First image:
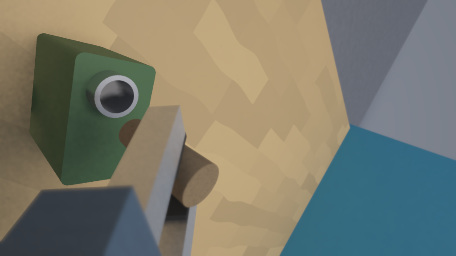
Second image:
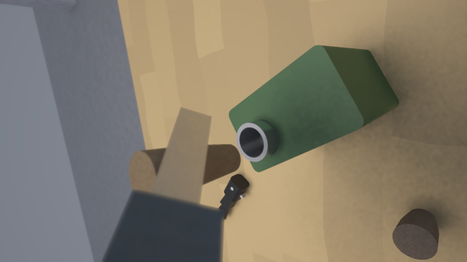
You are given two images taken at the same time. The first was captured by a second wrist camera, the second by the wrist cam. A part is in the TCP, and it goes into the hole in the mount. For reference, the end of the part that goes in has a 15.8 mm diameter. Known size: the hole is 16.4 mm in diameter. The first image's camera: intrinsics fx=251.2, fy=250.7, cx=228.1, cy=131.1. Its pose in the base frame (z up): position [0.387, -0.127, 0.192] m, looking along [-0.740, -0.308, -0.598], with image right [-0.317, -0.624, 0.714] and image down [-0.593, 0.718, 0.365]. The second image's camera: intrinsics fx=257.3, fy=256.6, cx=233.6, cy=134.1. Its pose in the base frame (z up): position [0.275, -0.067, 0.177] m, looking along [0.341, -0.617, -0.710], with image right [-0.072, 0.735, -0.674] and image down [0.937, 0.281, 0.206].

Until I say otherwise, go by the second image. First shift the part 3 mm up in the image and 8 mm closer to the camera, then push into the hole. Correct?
Not yet. That move goes the wrong way. Tilt the part's rear end 6 degrees down in the image and 4 degrees farther from the camera, pivoting on its leading end. Shift the part 3 mm up in the image and 8 mm farther from the camera. Then slide it straight in.
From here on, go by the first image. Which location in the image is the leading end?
(132, 132)
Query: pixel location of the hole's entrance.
(117, 97)
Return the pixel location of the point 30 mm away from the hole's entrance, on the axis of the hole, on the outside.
(151, 117)
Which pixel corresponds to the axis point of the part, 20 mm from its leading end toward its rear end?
(162, 155)
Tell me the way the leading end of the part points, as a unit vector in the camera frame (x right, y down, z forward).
[-0.75, -0.44, 0.49]
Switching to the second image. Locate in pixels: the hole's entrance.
(251, 142)
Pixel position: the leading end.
(229, 158)
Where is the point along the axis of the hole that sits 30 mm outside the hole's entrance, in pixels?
(208, 158)
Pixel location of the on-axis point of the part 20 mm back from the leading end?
(193, 165)
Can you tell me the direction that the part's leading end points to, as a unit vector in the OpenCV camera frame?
[0.66, -0.08, 0.75]
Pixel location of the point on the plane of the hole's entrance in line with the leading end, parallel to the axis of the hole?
(265, 144)
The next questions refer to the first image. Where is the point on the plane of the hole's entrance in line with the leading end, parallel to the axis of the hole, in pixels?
(106, 112)
